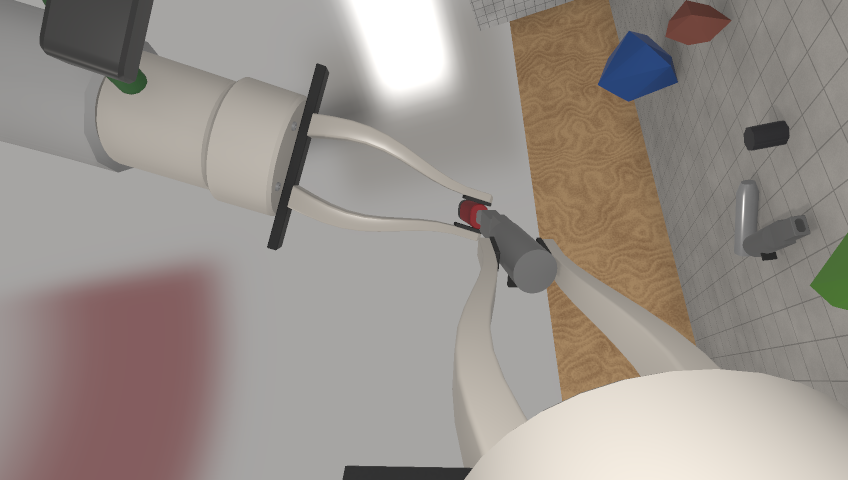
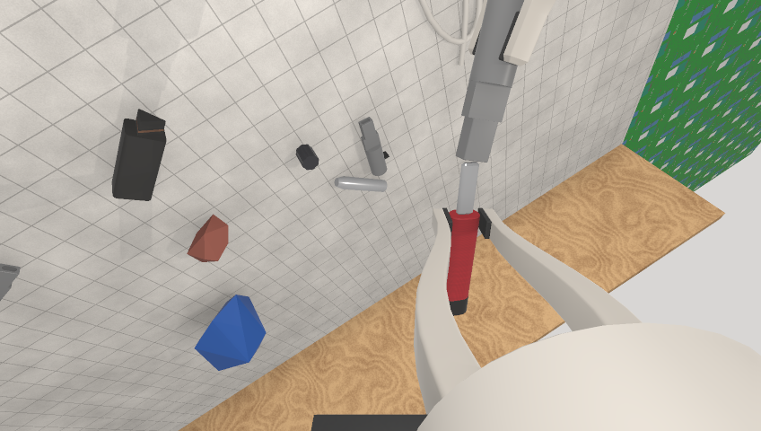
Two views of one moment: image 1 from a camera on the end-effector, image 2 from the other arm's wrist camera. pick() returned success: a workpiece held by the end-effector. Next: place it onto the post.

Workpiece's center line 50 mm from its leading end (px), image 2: (500, 41)

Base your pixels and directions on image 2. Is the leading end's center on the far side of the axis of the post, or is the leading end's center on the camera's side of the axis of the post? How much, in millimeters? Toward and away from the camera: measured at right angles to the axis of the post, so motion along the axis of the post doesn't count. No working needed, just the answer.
0.0 mm
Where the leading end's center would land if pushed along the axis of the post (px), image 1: (487, 220)
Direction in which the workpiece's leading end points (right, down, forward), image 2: [-0.16, 0.93, 0.33]
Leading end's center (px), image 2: (471, 159)
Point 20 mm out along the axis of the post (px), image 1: (494, 224)
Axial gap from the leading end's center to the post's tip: 1.5 mm

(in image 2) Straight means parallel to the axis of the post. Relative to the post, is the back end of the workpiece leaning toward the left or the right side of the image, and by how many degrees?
Toward the right side, 7 degrees

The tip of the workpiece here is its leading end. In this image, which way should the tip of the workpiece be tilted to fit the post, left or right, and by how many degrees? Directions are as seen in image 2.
Right, 7 degrees
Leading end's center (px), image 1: (487, 221)
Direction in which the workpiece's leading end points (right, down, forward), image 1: [-0.11, -0.32, 0.94]
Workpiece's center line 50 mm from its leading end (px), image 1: (517, 252)

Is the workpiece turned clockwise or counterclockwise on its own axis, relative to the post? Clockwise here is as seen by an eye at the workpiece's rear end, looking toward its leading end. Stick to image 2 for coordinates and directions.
Counterclockwise
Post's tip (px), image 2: (470, 162)
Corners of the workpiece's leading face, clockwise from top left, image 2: (454, 155), (478, 158), (488, 162), (463, 160)

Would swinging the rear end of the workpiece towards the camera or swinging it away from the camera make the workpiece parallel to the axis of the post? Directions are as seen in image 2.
Towards

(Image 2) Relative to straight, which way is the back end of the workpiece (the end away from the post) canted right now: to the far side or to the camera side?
Far side
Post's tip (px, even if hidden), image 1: (487, 220)
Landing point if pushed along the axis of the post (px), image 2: (470, 162)
